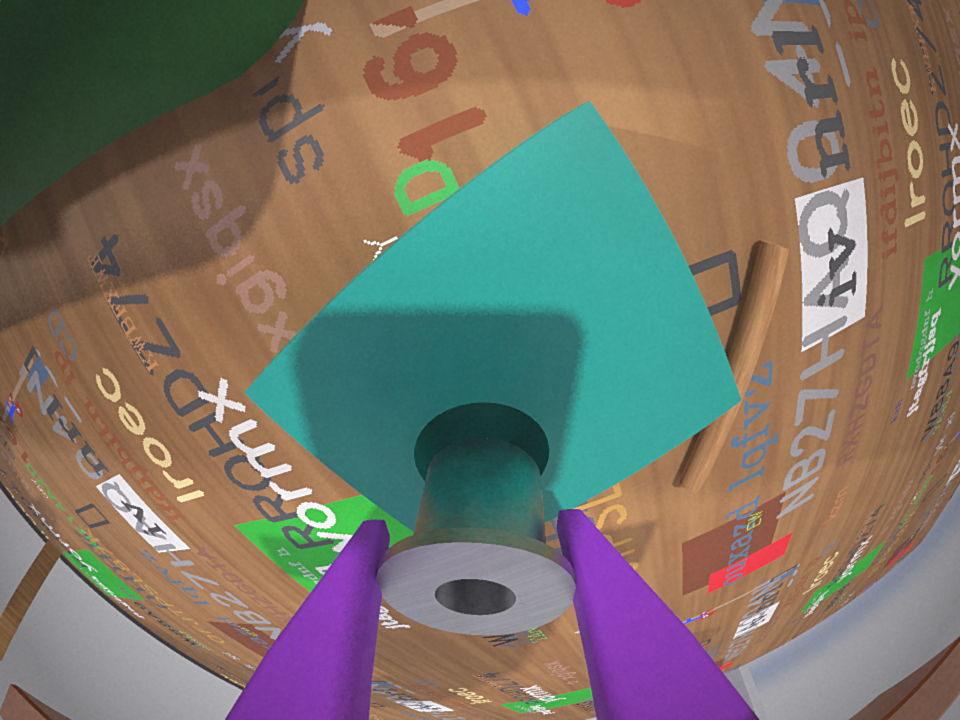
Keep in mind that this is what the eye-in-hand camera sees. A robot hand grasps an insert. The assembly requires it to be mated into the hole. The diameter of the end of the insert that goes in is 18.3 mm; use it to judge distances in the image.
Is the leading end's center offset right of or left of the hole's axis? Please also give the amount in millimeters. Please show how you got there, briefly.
Leading end at (483, 481), hole at (481, 458)
Gap along the axis ≈ 1.8 mm
Pushed straight in, it lands at (483, 474)
Its miss has a component of 0.6 px right
Scale that way ≈ 6.18 px/mm
Offset = 0.6 / 6.18 = 0.1 mm
=> right, 0.1 mm
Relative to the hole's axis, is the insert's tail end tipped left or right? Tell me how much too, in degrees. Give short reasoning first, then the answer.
Leading end at (483, 481)
20 mm back along its center line: (475, 589)
If it were straight, that would be at (489, 590)
The difference has a component of 13.4 px left
At about 7.98 px/mm, that's 13.4 / 7.98 = 1.7 mm
Its tail end leans asin(1.7 / 20) = 5° that way, so its leading end points right
=> left, 5 deg
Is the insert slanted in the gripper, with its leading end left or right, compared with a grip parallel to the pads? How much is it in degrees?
right, 6 deg
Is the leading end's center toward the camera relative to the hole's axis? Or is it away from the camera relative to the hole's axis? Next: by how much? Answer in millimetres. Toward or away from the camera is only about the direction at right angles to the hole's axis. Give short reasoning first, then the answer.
Leading end at (483, 481), hole at (481, 458)
Gap along the axis ≈ 1.8 mm
Pushed straight in, it lands at (483, 474)
Its miss has a component of 15.8 px away from the camera
Scale that way ≈ 4.45 px/mm
Offset = 15.8 / 4.45 = 3.6 mm
=> away, 3.6 mm
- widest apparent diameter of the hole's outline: 135 px
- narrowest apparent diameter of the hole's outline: 100 px
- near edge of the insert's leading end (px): (481, 438)
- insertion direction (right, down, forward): [-0.03, -0.46, 0.89]
